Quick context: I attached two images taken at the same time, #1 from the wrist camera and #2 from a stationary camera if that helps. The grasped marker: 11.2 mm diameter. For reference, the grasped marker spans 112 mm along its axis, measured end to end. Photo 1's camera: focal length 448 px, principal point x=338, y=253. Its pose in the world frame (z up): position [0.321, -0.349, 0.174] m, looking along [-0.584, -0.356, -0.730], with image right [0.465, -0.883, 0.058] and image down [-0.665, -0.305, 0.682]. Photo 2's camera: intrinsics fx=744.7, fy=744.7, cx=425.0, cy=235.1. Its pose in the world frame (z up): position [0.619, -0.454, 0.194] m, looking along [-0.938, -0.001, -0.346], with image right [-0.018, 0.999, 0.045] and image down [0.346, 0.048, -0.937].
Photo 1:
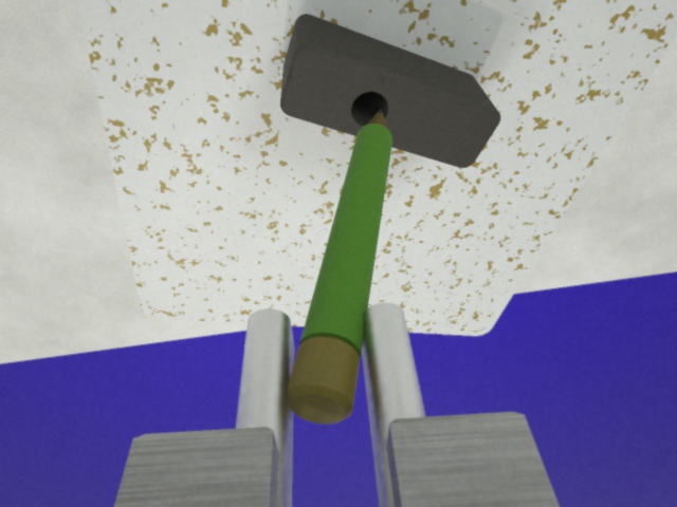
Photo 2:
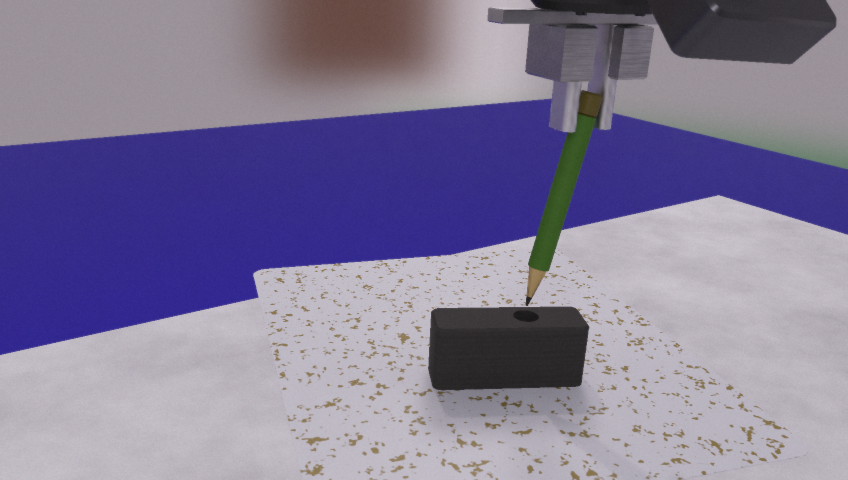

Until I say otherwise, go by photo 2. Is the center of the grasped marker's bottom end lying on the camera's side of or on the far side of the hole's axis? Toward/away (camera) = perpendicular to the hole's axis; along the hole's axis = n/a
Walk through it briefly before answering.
Photo 2: leading end at x=526, y=305, hole at x=525, y=315
Photo 1: leading end at x=380, y=110, hole at x=369, y=109
Let g be the gap along the axis, d the offset away from photo 2's camera, and s the offset to the right in photo 2
s ≈ -0.1 mm
In photo 2 it looks 5.3 mm out along the axis: 0.9 g + 0.43 d = 5.3
In photo 1 it looks 3.5 mm across the axis (right is positive): -0.79 d - 0.62 s = 3.5
Solving: g = 8.0 mm, d = -4.4 mm
So: Camera's side

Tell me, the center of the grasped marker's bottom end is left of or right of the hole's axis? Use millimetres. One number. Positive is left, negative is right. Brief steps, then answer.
Leading end at x=526, y=305, hole at x=525, y=315
Gap along the axis ≈ 8.0 mm
Pushed straight in, it lands at x=525, y=319
Its miss has a component of 0.3 px left
Scale that way ≈ 1.94 px/mm
Offset = 0.3 / 1.94 = 0.2 mm
So: 0.2

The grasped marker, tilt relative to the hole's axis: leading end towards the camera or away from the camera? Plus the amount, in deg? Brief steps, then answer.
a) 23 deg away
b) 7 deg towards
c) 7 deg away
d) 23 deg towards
If it were straight, the grasped marker would be seen about 65° from end-on
It's seen about 72° from end-on
Its back end leans 72 - 65 = 7° away from the camera, so its leading end points towards the camera
So: b

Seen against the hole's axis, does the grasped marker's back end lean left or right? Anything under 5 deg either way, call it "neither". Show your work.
Leading end at x=526, y=305
50 mm back along its center line: x=554, y=214
If it were straight, that would be at x=536, y=213
The difference has a component of 18.8 px right
At about 2.04 px/mm, that's 18.8 / 2.04 = 9.2 mm
Its back end leans asin(9.2 / 50) = 11° that way, so its leading end points left
So: Right
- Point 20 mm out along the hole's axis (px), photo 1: x=376, y=137
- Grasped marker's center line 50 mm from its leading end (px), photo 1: x=363, y=192
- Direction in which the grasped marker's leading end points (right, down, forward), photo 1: [0.16, -0.66, 0.73]
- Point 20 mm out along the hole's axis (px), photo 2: x=529, y=281
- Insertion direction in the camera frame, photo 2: [-0.04, 0.94, 0.35]
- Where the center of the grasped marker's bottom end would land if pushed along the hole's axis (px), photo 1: x=377, y=100
